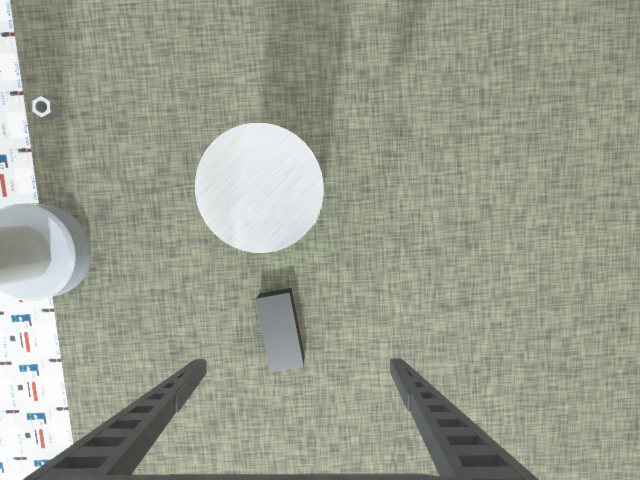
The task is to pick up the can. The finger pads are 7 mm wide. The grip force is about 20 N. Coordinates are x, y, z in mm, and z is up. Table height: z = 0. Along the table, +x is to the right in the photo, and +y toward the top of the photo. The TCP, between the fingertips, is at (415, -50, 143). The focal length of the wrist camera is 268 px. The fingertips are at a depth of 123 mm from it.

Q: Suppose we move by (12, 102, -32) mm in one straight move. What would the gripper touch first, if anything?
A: The can

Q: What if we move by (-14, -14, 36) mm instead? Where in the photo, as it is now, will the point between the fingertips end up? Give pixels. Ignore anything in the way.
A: (247, 465)

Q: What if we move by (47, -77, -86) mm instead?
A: (366, 399)

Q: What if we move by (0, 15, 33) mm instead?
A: (289, 377)

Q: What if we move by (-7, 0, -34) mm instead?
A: (290, 333)

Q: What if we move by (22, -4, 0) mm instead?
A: (345, 373)

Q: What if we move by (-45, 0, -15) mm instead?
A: (213, 350)

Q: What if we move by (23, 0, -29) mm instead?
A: (343, 337)

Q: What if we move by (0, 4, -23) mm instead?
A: (301, 335)
